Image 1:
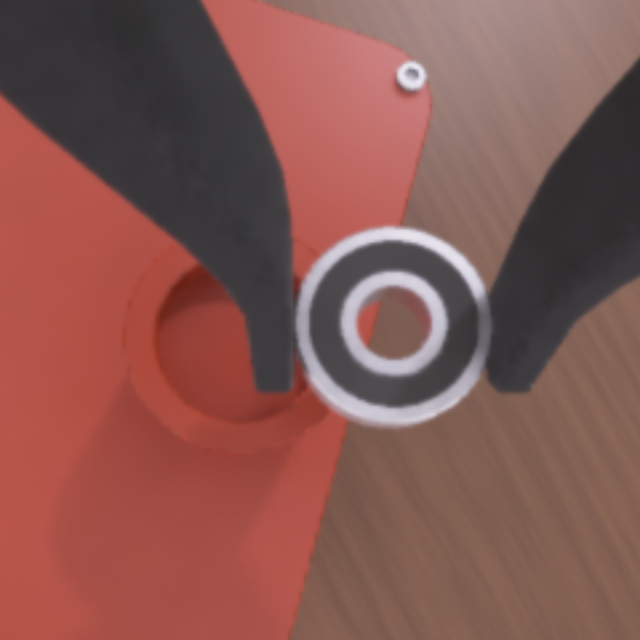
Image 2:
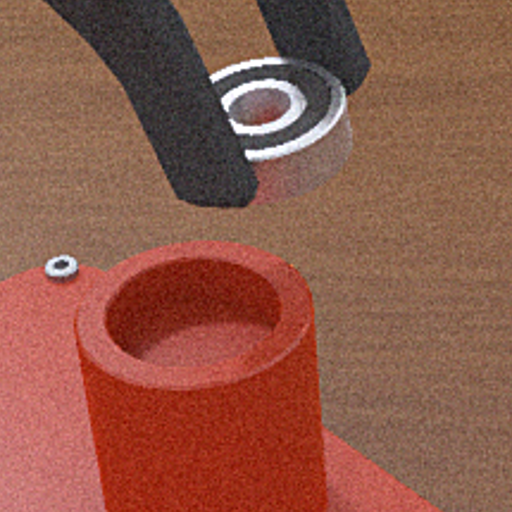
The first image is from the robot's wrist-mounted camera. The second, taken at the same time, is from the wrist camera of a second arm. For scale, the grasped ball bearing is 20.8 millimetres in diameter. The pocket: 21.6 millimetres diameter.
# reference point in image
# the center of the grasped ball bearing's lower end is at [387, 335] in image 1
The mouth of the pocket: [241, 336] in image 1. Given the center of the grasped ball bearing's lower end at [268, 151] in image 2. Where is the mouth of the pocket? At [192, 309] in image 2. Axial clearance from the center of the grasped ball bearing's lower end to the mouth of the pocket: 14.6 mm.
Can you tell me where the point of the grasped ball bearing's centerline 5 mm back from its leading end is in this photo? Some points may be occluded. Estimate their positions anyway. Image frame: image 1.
[392, 326]

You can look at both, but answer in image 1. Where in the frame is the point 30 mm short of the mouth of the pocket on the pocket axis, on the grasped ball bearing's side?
[249, 287]

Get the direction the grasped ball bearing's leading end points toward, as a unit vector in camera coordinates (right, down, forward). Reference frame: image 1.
[0.00, 0.14, 0.99]

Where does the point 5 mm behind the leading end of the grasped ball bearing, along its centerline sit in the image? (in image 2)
[262, 118]

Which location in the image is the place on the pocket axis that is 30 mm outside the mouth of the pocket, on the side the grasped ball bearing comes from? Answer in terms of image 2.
[167, 101]

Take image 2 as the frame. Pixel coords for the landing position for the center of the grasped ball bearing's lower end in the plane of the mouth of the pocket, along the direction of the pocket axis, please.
[276, 246]

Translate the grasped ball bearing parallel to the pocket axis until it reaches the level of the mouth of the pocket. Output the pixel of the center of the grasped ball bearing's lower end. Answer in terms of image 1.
[364, 351]

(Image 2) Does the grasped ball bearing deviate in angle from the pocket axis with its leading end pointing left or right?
right

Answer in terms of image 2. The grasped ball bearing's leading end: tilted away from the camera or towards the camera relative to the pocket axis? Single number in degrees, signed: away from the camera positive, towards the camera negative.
3

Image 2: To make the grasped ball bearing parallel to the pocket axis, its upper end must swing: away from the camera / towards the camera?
away

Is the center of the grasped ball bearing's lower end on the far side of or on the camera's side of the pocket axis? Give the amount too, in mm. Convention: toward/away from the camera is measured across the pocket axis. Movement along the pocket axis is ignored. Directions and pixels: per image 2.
11.3 mm to the far side

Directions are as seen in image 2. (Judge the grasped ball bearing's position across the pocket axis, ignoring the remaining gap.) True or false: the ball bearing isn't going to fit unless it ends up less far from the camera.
True
